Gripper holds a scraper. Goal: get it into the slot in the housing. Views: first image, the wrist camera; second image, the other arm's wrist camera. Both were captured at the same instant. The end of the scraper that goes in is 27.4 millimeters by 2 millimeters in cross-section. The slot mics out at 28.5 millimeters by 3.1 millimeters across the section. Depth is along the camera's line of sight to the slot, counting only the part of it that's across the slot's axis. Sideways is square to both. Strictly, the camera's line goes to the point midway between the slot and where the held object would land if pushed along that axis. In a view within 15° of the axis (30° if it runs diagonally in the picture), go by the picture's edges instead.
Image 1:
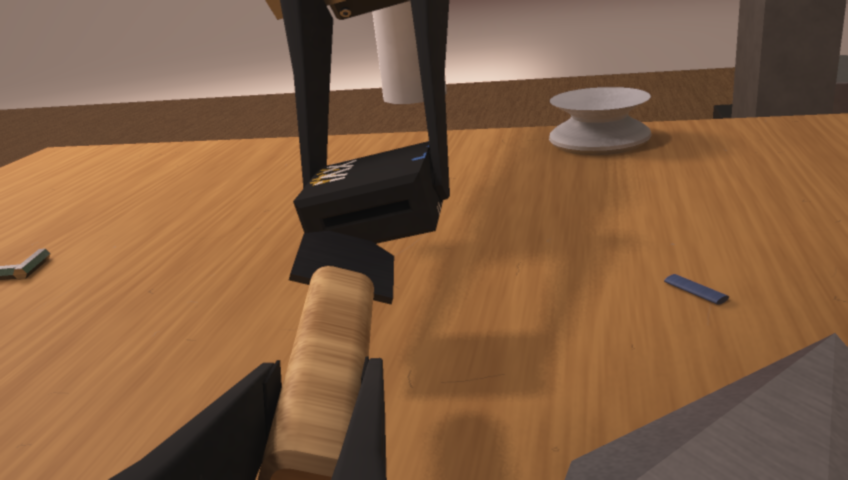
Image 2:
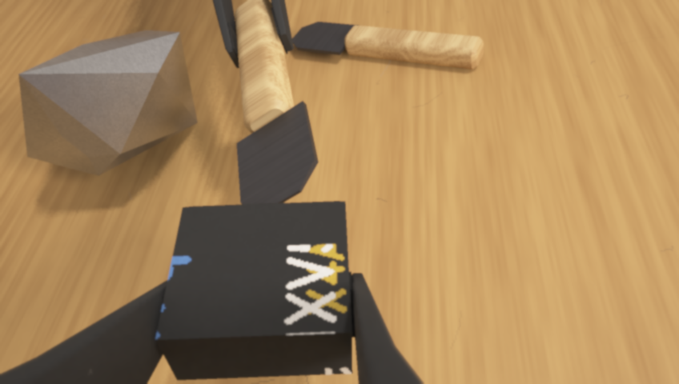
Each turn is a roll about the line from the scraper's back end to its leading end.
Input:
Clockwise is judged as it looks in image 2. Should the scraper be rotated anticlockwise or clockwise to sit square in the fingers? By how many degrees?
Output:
clockwise, 18 degrees

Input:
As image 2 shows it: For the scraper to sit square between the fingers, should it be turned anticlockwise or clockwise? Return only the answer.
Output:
clockwise

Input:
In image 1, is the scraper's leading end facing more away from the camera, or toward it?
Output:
away
